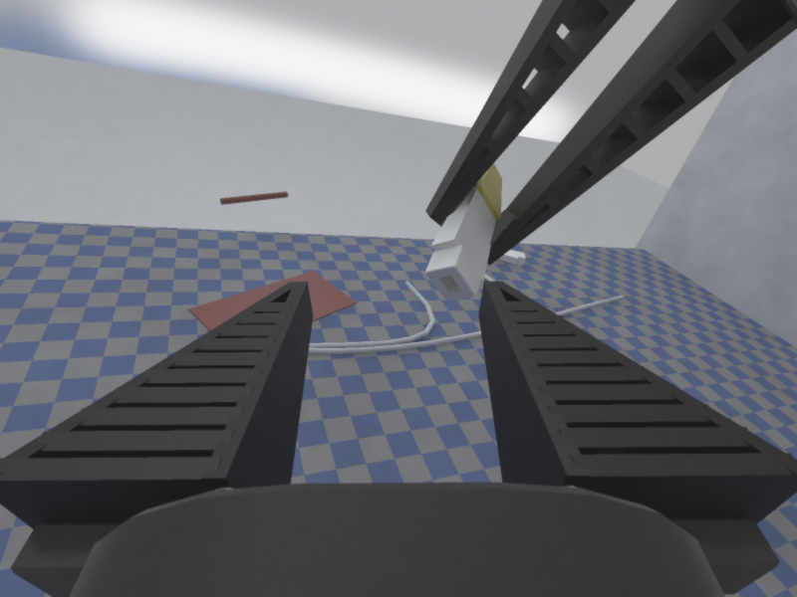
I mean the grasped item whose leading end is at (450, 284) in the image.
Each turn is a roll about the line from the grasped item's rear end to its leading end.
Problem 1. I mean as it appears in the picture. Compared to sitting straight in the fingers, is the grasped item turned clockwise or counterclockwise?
clockwise
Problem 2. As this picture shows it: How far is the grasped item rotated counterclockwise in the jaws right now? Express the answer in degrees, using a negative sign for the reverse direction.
-20
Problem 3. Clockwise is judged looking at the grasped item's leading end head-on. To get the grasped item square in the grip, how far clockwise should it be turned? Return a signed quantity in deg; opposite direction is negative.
-20
